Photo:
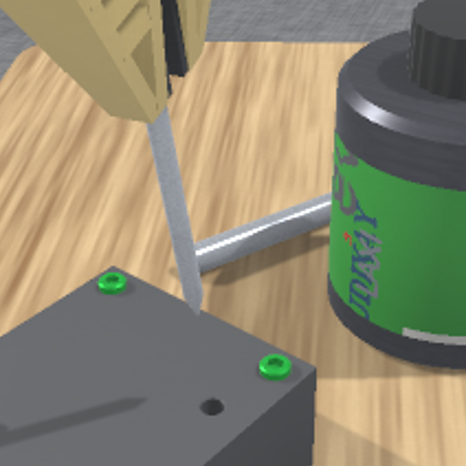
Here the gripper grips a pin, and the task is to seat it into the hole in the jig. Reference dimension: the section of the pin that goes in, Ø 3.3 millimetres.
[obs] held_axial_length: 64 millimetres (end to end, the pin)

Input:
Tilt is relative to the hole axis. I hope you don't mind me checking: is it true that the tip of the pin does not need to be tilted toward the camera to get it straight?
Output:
No
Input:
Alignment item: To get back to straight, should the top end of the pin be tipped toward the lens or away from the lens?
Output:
The top end should be tipped 12° away from the lens.
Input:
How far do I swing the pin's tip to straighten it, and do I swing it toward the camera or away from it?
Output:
12°, toward the camera
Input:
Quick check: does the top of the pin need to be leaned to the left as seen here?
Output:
No.
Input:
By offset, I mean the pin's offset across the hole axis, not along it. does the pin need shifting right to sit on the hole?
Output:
yes
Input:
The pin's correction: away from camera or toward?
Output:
Toward the camera.
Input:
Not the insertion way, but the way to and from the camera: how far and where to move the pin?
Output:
3.1 mm closer to the camera
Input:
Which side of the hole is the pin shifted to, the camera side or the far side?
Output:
The far side, 3.1 mm.
